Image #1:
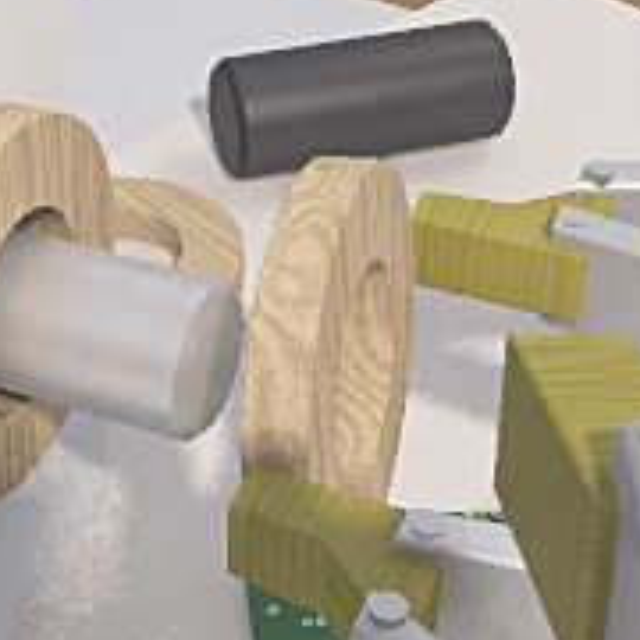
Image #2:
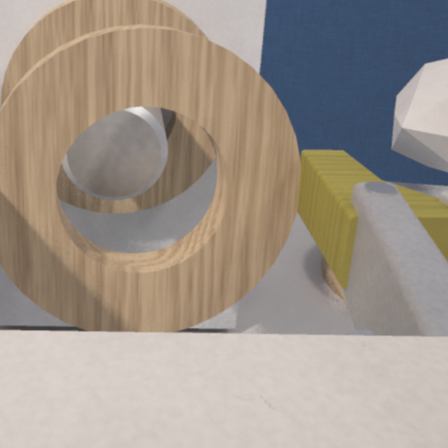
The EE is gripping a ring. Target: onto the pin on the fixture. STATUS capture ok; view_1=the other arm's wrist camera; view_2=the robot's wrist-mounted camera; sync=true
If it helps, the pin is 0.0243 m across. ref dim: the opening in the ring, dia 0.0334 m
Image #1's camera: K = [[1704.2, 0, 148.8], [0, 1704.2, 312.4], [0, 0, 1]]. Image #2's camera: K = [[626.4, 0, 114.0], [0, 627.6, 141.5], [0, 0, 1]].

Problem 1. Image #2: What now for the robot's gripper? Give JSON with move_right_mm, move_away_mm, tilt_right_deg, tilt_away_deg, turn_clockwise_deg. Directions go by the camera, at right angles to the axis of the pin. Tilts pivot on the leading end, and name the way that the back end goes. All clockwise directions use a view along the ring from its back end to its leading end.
{"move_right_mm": -5.0, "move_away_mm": -0.6, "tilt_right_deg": -6, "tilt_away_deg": 6, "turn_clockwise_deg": 0}
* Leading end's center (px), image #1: (306, 367)
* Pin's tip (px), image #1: (216, 364)
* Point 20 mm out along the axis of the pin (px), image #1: (345, 400)
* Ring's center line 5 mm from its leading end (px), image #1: (339, 371)
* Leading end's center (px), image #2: (137, 178)
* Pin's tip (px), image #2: (113, 154)
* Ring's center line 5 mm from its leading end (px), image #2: (140, 185)
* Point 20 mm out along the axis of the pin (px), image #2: (112, 192)
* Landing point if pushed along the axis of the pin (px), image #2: (136, 156)
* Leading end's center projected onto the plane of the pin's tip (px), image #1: (230, 347)
